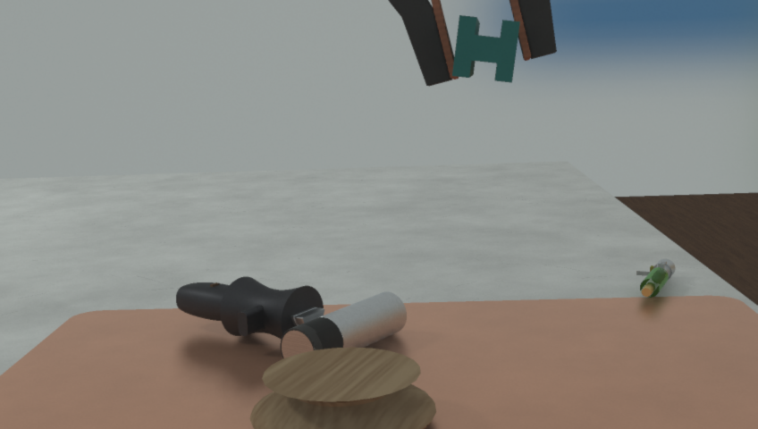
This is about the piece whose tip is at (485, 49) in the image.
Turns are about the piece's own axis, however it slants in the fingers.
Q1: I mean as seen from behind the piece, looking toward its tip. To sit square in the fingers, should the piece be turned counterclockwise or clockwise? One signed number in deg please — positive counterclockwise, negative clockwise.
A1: -21

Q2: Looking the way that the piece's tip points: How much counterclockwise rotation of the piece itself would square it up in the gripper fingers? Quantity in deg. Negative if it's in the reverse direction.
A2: -21
